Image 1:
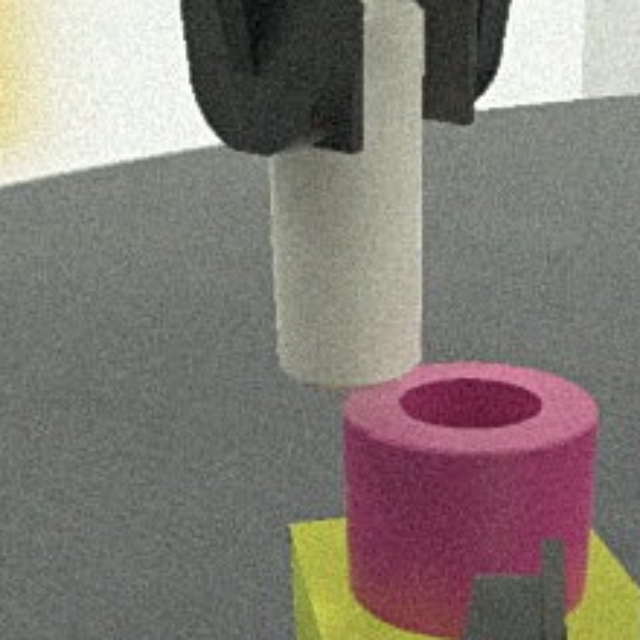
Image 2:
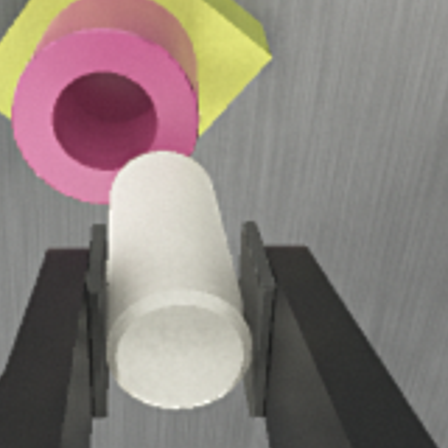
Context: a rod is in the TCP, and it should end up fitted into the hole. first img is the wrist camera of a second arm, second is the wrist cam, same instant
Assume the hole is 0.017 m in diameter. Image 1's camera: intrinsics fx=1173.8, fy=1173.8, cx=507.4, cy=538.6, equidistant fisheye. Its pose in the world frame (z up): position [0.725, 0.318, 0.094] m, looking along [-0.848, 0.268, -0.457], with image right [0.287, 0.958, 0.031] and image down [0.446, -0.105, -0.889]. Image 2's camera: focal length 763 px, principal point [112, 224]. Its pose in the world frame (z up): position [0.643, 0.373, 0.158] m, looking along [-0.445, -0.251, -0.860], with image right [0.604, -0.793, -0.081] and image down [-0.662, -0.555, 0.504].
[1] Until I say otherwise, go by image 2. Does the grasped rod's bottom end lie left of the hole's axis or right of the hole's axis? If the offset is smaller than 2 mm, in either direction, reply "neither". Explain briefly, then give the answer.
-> Tip at [161, 196], hole at [104, 122]
Gap along the axis ≈ 4.8 mm
Pushed straight in, it lands at [162, 182]
Its miss has a component of 65.1 px right
Scale that way ≈ 6.15 px/mm
Offset = 65.1 / 6.15 = 10.6 mm
=> Right
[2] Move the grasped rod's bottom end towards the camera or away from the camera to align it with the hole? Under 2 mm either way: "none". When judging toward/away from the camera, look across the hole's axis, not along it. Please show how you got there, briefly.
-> Image 2: tip at [161, 196], hole at [104, 122]
Image 1: tip at [350, 365], hole at [470, 402]
Let g be the gap along the axis, d the offset away from image 2's camera, and s the offset to the right in image 2
s ≈ 10.6 mm
In image 2 it looks 9.4 mm out along the axis: 0.4 g + 0.91 d - 0.1 s = 9.4
In image 1 it looks 4.1 mm out along the axis: 0.94 g + 0.24 d - 0.26 s = 4.1
Solving: g = 4.9 mm, d = 9.3 mm
=> Towards
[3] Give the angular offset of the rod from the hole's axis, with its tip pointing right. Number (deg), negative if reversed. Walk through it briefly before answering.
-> Tip at [161, 196]
30 mm back along its center line: [173, 298]
If it were straight, that would be at [155, 309]
The difference has a component of 15.5 px right
At about 7.96 px/mm, that's 15.5 / 7.96 = 1.9 mm
Its rear end leans asin(1.9 / 30) = 4° that way, so its tip points left
=> -4
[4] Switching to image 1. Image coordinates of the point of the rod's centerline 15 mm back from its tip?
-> [346, 242]
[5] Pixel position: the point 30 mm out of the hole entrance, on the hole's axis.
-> [476, 149]
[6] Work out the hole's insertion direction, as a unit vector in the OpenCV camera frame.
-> [-0.03, 0.89, 0.46]
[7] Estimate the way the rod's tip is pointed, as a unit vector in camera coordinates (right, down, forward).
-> [-0.03, 0.84, 0.53]
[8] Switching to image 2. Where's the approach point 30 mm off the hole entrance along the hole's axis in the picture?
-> [83, 215]
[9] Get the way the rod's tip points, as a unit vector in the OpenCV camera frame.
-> [0.01, -0.46, 0.89]
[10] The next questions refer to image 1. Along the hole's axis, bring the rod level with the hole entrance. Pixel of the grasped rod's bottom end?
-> [351, 404]
